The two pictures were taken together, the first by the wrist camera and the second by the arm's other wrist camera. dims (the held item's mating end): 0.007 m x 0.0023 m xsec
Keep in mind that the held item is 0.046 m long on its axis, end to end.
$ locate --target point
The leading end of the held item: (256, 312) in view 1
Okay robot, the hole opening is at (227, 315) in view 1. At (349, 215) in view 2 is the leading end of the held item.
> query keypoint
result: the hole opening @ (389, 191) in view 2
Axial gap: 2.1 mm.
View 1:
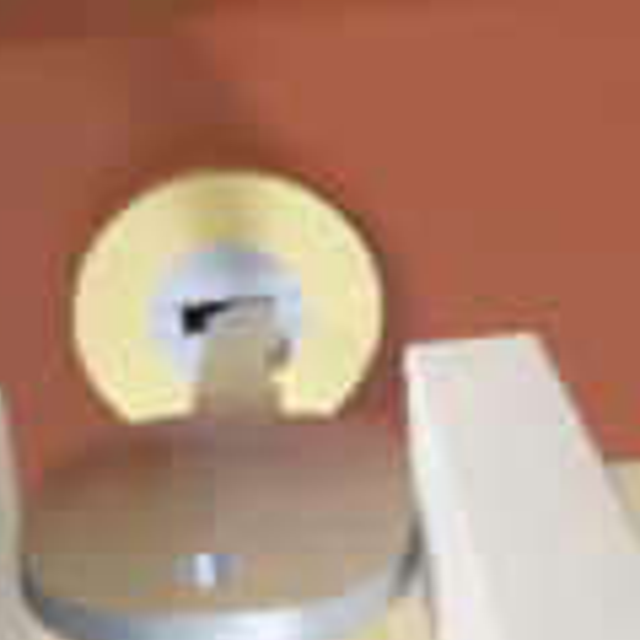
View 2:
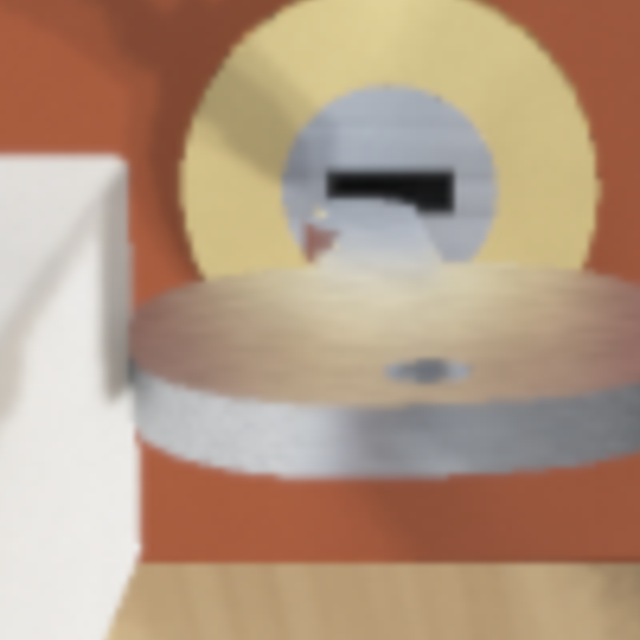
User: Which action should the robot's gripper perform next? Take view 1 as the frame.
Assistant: Swing the held item's tail end 8° right, pivoting on its tip. Move the held item 2.4 mm left and 0.9 mm away from the camera. Then push it straight in.
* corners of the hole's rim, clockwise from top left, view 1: (179, 304), (272, 295), (275, 326), (182, 335)
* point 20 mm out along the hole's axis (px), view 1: (242, 433)
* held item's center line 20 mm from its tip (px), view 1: (235, 433)
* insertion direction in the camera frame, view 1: [-0.02, -0.39, 0.92]
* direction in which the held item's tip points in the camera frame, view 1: [0.13, -0.40, 0.91]
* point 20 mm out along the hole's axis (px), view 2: (373, 267)
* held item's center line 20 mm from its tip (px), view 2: (382, 295)
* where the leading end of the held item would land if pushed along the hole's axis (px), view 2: (351, 208)
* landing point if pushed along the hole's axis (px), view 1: (254, 301)

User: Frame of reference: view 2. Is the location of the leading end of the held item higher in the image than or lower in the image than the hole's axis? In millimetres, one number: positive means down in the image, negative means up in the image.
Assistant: 1.0

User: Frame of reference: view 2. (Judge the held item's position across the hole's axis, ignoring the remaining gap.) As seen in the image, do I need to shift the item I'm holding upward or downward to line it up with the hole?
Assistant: upward
